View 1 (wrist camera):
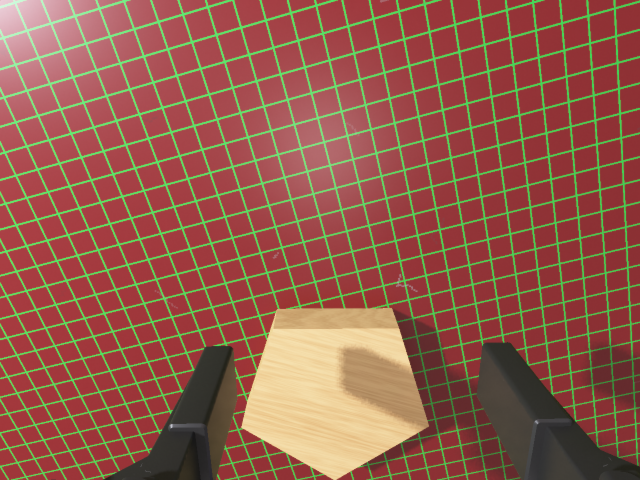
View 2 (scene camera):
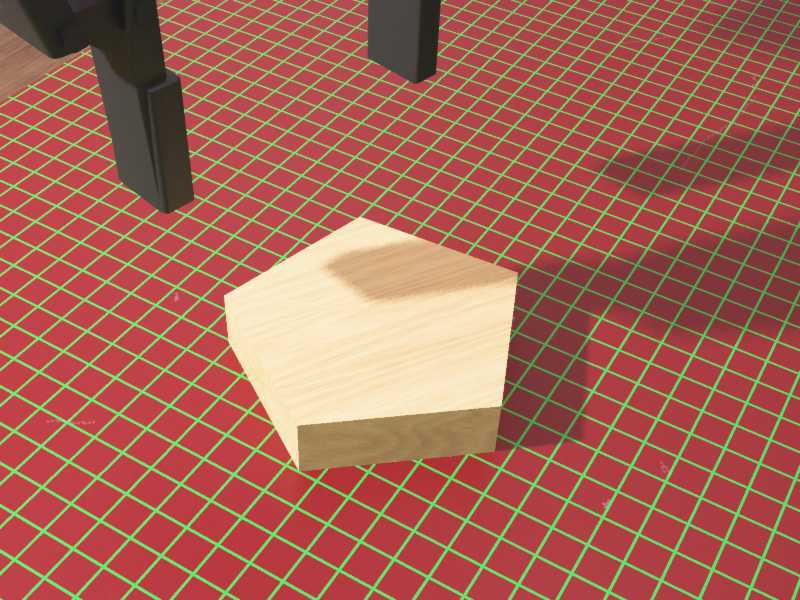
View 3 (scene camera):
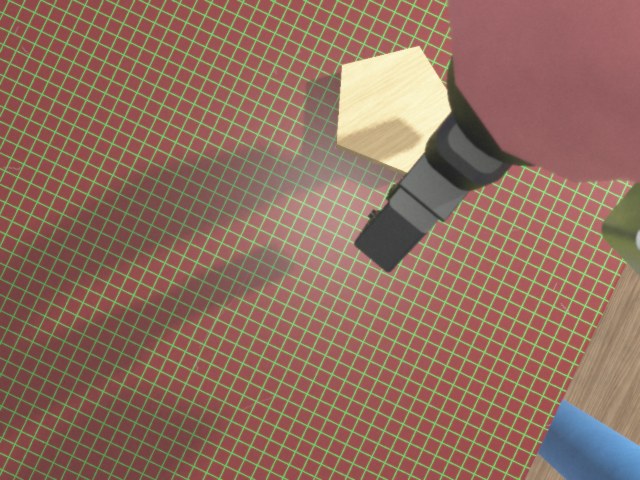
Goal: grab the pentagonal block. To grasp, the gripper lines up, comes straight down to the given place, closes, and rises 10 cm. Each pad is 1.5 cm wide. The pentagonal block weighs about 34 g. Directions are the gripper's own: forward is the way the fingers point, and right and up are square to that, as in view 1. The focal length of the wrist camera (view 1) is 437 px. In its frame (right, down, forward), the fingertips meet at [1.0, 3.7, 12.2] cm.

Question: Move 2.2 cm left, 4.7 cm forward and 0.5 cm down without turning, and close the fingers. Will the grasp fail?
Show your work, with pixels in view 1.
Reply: Open fingertips: [200, 312] and [377, 309]
Their height above the table: 0.4 cm
Way in: a finger hits the pentagonal block at [382, 345].
Answer: Yes.

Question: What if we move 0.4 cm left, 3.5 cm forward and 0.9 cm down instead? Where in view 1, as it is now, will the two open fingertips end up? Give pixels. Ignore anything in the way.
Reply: [245, 337] and [432, 334]

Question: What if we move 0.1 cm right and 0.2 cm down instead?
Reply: [241, 378] and [482, 375]

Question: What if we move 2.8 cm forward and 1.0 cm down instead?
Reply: [252, 350] and [447, 347]

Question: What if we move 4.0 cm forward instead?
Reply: [255, 308] and [440, 306]
